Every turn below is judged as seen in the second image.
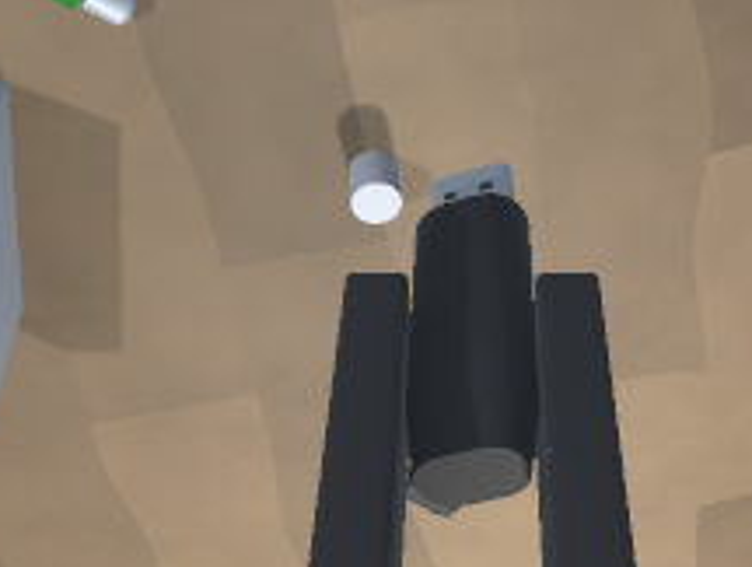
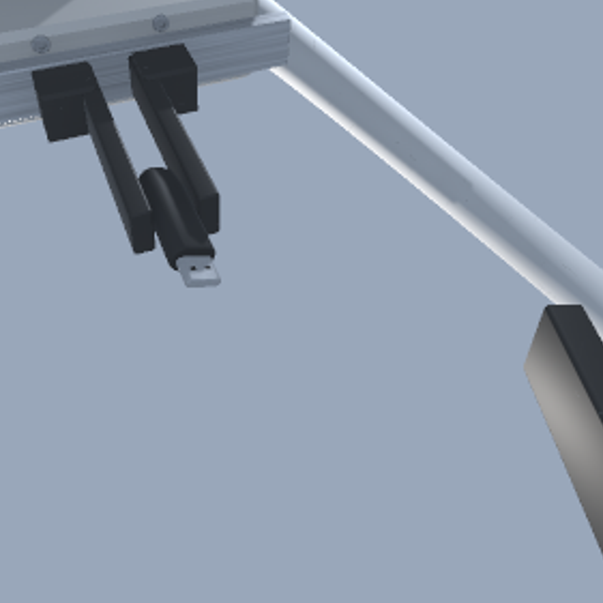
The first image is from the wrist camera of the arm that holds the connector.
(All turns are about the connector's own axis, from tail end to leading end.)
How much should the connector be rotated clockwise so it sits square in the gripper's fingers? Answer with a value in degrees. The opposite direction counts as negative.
-20.1
